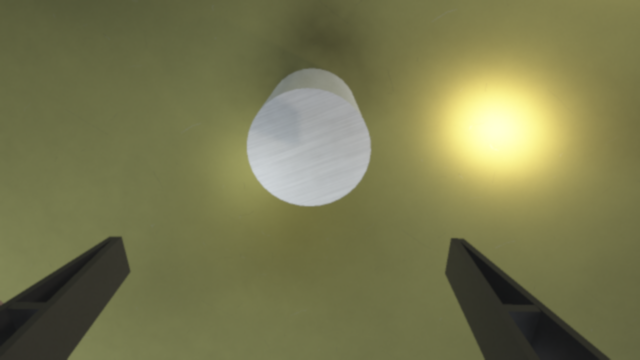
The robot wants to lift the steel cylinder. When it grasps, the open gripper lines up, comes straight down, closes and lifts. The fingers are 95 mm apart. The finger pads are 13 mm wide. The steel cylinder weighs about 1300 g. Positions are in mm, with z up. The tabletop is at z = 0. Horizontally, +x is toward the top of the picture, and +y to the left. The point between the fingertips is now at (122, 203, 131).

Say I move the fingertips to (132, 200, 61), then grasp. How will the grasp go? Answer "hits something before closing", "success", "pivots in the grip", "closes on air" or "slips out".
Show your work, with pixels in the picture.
Open fingertips: (202, 145) and (408, 146)
Their height above the table: 61 mm
Way in: clear.
The fingers overlap it by 9 mm from their tips.
Width at the pads: 54 mm
Once gripped, the pads press on it head-on.
Weight: about 1300 g
Center of mass: (311, 129), 1 mm horizontally from the middle of where it's gripped
The pads can hold that.
Answer: success

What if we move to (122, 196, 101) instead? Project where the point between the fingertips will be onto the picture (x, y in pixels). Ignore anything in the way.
(313, 208)

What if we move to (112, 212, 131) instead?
(257, 280)

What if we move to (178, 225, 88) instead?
(227, 43)

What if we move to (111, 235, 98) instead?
(213, 227)

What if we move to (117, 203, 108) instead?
(293, 228)

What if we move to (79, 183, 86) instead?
(343, 275)

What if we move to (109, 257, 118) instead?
(135, 262)
